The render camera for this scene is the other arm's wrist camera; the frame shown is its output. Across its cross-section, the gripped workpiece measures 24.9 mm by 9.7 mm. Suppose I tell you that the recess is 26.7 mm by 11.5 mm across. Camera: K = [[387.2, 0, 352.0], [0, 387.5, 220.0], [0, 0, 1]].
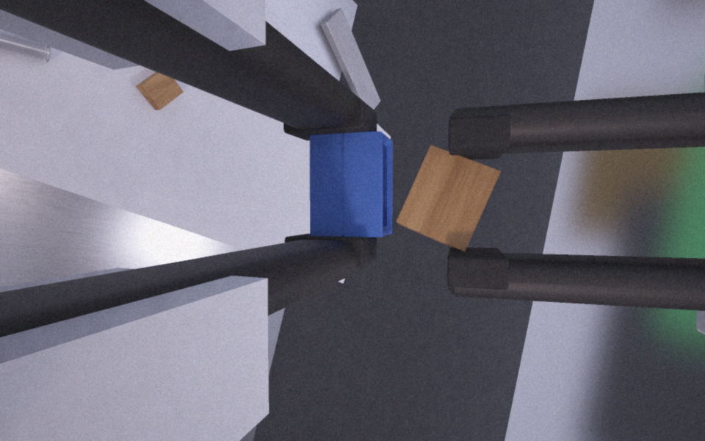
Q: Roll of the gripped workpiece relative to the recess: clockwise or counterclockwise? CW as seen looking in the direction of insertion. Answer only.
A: Clockwise

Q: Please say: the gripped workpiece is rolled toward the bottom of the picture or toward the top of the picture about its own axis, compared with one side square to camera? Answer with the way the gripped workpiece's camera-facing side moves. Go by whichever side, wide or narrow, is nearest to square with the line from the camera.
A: Up

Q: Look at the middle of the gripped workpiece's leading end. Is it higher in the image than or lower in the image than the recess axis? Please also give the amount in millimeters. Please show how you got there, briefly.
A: Leading end at [414, 186], recess at [387, 185]
Gap along the axis ≈ 9.1 mm
Pushed straight in, it lands at [385, 186]
Its miss has a component of 0.9 px toward the bottom of the picture
Scale that way ≈ 3.15 px/mm
Offset = 0.9 / 3.15 = 0.3 mm
Answer: Lower, 0.3 mm

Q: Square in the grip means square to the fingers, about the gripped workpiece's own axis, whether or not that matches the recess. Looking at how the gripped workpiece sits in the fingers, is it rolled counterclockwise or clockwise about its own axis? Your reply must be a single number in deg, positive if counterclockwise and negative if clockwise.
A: -8

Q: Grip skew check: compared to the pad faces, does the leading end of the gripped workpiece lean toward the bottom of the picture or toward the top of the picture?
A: Up

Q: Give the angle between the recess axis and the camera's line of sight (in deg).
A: 78°

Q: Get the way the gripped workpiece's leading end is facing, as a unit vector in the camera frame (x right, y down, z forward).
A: [-0.89, -0.40, 0.24]

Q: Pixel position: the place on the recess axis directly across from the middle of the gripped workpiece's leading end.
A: [415, 185]
